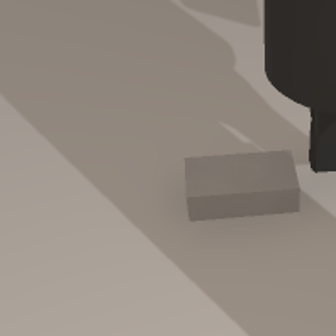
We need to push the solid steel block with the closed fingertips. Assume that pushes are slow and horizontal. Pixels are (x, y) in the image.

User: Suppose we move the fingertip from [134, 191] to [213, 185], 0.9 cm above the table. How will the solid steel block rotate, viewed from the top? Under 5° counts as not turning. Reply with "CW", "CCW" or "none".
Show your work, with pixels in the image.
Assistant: In the image, it goes mostly right.
The center of mass is at [241, 184].
The push's line passes through the center of mass.
Pushing right, through the center of mass, slides it with almost no turn.
Answer: none
